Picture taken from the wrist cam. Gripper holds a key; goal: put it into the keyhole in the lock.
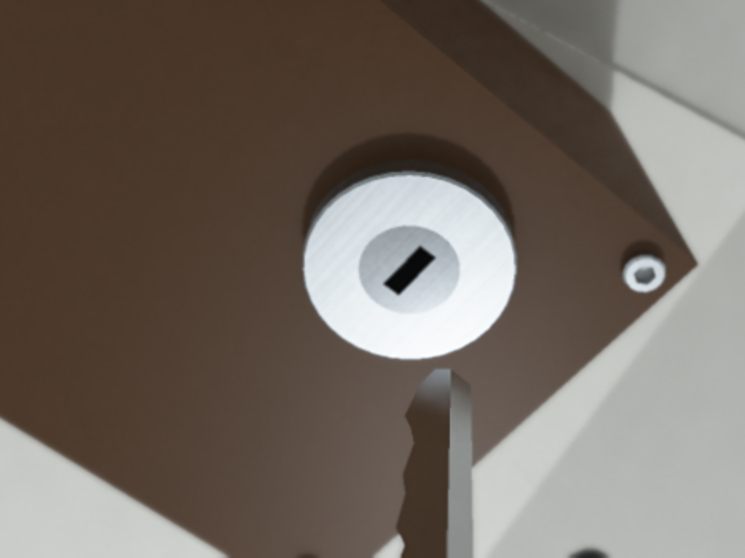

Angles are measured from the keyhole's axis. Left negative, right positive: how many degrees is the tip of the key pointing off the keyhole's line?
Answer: 2°
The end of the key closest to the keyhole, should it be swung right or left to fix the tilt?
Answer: It should be swung left.
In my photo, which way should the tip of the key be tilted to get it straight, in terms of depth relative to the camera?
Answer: Toward the camera
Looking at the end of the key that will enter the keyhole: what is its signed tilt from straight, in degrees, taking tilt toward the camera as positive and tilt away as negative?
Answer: -6°
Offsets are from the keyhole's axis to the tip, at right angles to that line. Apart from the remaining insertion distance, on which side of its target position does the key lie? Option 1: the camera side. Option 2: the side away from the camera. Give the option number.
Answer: 1
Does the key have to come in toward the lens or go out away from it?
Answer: out
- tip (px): [436, 383]
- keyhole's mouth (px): [409, 270]
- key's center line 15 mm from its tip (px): [431, 488]
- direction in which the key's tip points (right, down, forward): [0.04, -0.23, 0.97]
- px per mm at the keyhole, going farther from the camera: 6.6
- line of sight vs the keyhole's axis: 32 degrees
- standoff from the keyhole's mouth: 0.0249 m
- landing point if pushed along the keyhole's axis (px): [434, 254]
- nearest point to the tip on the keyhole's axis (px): [404, 403]
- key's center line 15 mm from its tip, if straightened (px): [438, 504]
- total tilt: 7 degrees
